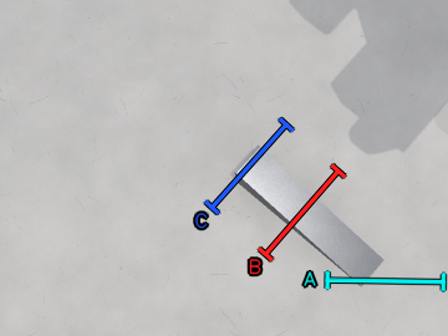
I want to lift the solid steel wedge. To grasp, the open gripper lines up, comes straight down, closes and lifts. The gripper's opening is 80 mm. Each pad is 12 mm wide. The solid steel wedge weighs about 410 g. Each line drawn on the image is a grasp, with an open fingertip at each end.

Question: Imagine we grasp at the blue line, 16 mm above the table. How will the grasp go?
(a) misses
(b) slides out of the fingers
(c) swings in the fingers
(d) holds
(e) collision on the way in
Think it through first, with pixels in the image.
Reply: Open fingertips: (212, 207) and (286, 124)
Way in: clear.
The fingers overlap it by 16 mm from their tips.
Width at the pads: 24 mm
Once gripped, the pads press on it head-on.
Weight: about 410 g
Center of mass: (292, 203), 40 mm horizontally from the middle of where it's gripped
The pads can hold that.
Answer: d
